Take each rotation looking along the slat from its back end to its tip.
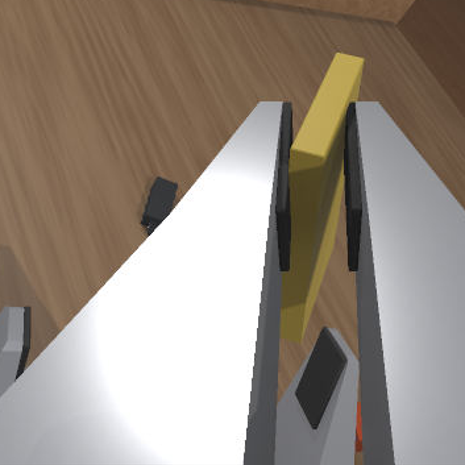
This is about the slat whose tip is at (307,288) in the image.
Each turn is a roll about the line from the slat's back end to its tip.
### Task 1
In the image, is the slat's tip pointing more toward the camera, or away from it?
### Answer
away

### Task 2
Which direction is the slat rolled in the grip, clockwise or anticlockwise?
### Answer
clockwise

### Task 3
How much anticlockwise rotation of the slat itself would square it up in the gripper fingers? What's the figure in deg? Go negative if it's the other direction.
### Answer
15.7
